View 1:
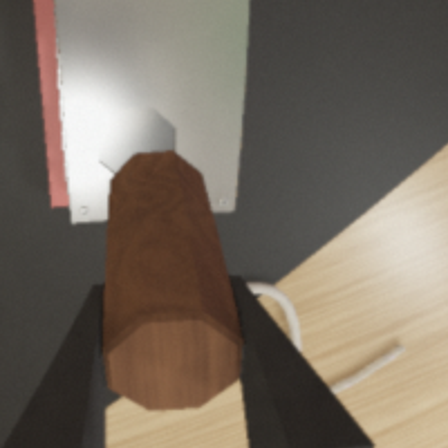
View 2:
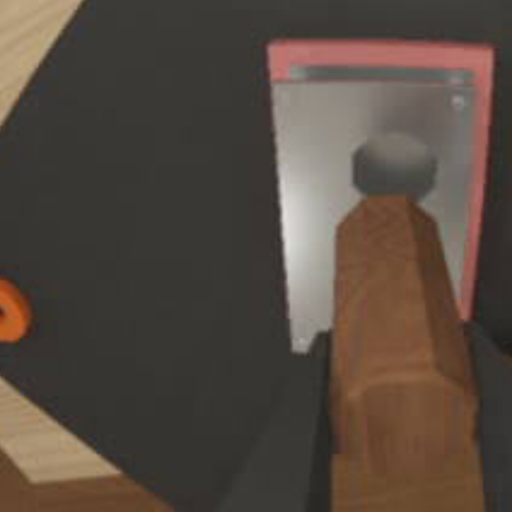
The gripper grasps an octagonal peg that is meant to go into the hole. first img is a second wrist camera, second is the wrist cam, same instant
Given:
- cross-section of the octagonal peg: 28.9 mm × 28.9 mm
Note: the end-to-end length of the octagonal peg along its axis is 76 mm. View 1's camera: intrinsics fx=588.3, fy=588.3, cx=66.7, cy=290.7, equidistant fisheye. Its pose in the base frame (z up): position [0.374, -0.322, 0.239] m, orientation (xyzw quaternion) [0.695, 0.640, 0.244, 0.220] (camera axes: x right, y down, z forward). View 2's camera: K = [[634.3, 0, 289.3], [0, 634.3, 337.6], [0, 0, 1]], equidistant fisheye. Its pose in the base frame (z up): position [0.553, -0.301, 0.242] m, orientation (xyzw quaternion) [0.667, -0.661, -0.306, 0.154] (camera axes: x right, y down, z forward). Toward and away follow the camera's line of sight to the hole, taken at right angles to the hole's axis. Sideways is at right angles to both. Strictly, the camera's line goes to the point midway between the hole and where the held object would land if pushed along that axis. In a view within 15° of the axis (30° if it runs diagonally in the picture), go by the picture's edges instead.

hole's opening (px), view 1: (137, 145)
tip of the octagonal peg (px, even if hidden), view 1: (156, 191)
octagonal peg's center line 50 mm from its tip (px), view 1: (166, 291)
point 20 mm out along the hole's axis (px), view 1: (146, 168)
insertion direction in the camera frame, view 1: [-0.06, -0.62, 0.78]
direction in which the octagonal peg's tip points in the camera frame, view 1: [0.07, -0.62, 0.78]
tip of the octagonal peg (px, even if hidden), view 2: (386, 238)
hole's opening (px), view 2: (393, 173)
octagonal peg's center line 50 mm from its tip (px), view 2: (397, 347)
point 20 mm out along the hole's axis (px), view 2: (389, 197)
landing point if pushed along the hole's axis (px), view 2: (395, 181)
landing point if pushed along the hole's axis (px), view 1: (135, 138)
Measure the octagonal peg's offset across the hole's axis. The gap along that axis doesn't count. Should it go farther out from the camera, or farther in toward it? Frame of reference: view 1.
Farther out from the camera, 3.1 mm.
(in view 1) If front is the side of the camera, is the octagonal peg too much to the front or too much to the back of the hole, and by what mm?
Too much to the front, 3.1 mm.
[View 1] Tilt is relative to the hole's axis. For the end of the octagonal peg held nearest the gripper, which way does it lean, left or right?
left
